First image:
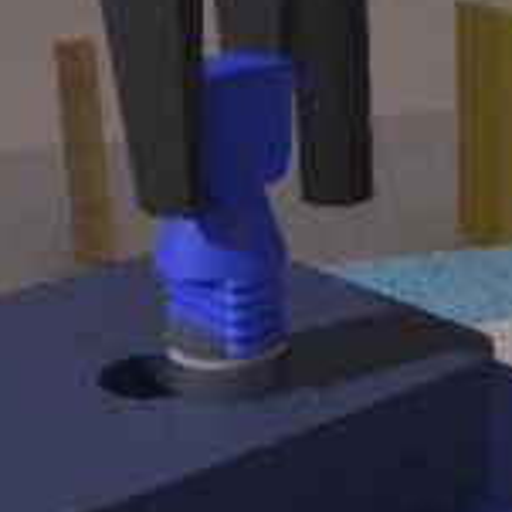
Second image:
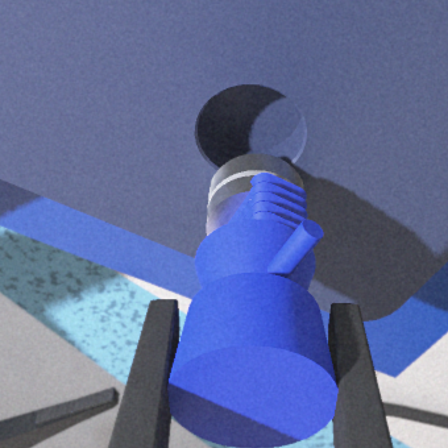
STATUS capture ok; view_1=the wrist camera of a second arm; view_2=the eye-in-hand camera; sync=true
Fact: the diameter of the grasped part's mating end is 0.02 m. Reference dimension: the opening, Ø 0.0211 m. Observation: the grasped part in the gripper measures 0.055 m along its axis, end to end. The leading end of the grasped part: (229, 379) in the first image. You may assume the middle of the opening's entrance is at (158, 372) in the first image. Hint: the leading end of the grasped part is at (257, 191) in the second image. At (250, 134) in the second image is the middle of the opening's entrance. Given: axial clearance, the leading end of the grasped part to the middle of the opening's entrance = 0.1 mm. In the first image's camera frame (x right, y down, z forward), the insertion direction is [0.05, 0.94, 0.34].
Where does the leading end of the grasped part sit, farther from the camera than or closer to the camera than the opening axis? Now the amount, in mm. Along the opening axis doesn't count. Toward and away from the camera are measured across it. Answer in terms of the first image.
Closer, 5.7 mm
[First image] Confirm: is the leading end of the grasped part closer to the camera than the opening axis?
Yes
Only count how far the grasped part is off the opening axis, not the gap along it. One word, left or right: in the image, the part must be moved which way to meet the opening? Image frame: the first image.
left
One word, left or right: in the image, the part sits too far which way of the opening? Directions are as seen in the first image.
right
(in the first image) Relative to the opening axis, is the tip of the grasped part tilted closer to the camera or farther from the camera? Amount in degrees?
0 deg
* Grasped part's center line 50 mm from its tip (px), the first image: (210, 97)
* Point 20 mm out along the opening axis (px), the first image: (148, 267)
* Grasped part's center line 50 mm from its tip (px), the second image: (252, 378)
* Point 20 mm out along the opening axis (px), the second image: (248, 199)
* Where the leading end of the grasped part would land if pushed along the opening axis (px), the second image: (257, 190)
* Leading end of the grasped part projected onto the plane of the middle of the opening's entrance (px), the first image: (229, 380)
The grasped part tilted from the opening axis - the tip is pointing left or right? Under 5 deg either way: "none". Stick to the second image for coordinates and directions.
none
